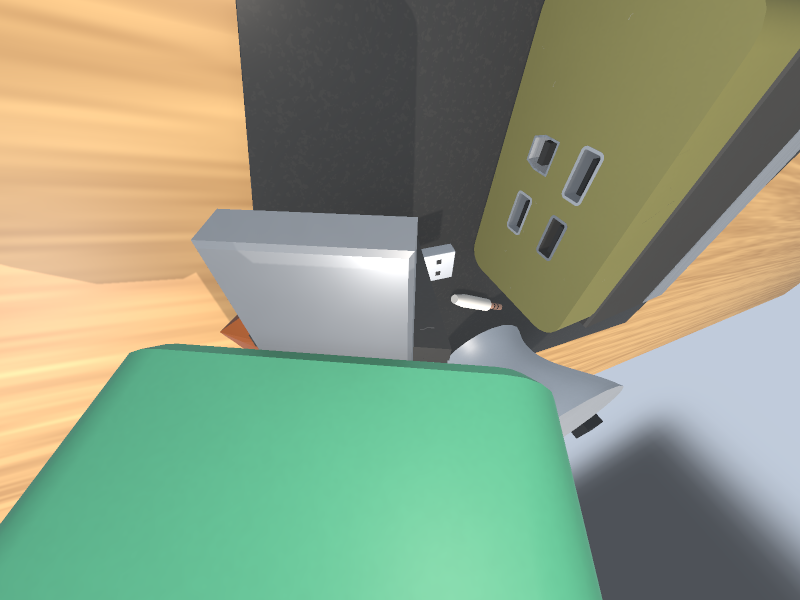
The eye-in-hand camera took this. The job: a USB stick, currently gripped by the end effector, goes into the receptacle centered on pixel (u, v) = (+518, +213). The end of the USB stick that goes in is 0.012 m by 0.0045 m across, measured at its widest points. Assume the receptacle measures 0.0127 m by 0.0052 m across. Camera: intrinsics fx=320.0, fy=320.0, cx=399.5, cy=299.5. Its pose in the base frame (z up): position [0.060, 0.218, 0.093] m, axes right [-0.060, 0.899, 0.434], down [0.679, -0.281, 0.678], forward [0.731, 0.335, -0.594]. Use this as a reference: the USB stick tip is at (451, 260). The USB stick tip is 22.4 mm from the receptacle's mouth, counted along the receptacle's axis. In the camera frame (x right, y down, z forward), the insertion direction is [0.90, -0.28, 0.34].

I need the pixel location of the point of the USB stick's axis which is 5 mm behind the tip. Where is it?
(438, 263)

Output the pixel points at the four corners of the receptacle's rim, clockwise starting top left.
(520, 192), (530, 200), (517, 233), (508, 225)

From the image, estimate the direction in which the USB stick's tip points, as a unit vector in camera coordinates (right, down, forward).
[0.96, -0.21, 0.17]

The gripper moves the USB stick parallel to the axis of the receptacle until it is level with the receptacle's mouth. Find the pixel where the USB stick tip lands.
(501, 246)

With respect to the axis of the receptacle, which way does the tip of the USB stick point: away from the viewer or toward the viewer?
toward

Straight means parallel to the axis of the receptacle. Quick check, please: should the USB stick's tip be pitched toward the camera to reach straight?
No

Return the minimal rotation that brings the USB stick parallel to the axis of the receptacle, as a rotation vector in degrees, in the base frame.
[-10, 0, -4]

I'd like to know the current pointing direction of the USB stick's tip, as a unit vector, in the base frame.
[-0.08, 0.98, 0.18]

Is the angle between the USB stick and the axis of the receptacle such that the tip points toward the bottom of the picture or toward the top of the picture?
down

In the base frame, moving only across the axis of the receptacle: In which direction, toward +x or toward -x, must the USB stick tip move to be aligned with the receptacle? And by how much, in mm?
-x, 15 mm

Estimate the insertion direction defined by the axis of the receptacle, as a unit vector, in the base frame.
[0.00, 1.00, 0.00]

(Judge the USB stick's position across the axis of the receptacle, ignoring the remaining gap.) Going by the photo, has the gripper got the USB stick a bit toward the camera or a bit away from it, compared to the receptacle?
A bit away from the camera, 12 mm.

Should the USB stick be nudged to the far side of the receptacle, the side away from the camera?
No

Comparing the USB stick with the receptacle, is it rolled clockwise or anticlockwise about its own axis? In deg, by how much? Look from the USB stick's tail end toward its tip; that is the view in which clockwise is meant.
0 degrees
